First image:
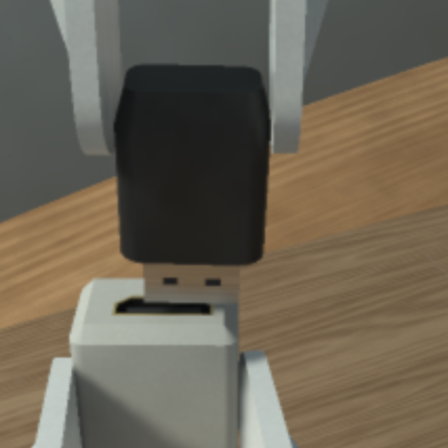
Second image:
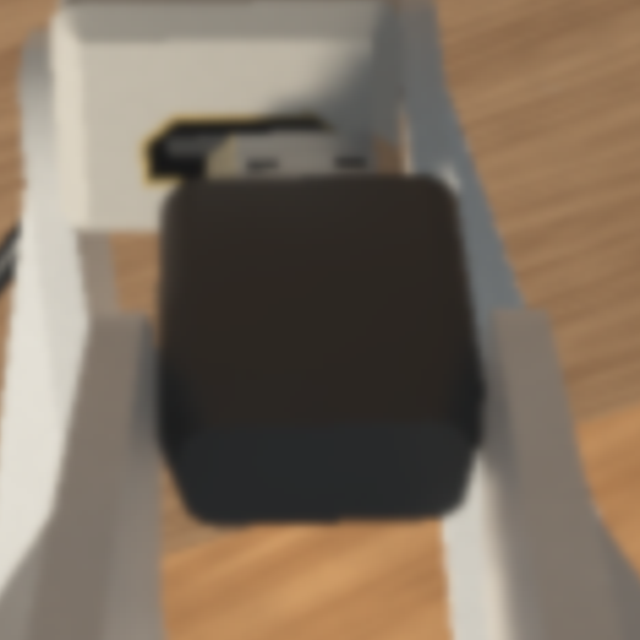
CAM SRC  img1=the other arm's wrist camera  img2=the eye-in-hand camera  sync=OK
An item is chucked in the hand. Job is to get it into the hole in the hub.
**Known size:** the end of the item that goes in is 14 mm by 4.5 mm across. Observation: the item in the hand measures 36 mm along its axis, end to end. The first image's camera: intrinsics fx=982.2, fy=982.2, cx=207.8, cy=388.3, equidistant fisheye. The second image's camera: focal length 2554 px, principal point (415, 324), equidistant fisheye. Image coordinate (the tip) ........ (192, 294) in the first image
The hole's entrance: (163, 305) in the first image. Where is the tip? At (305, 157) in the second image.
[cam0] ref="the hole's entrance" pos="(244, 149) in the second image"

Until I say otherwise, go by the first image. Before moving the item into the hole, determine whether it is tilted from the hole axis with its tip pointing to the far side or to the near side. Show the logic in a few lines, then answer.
Tip at (192, 294)
30 mm back along its center line: (192, 119)
If it were straight, that would be at (187, 105)
The difference has a component of 12.0 px to the near side
At about 2.52 px/mm, that's 12.0 / 2.52 = 4.8 mm
Its rear end leans asin(4.8 / 30) = 9° that way, so its tip points to the far side
Final answer: far side
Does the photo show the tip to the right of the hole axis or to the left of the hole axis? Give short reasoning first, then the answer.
Tip at (192, 294), hole at (163, 305)
Gap along the axis ≈ 1.9 mm
Pushed straight in, it lands at (192, 305)
Its miss has a component of 28.9 px right
Scale that way ≈ 6.61 px/mm
Offset = 28.9 / 6.61 = 4.4 mm
Final answer: right
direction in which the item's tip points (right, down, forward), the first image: [-0.01, 0.71, 0.71]
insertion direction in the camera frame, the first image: [0.01, 0.81, 0.59]
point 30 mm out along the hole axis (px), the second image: (234, 336)
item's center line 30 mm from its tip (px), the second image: (321, 413)
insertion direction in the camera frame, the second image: [-0.04, -0.45, 0.89]
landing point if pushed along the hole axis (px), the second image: (305, 147)
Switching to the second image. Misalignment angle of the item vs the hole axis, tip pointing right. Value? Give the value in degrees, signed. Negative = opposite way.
-2
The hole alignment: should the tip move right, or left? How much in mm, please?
left, 4.4 mm
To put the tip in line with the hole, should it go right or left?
left
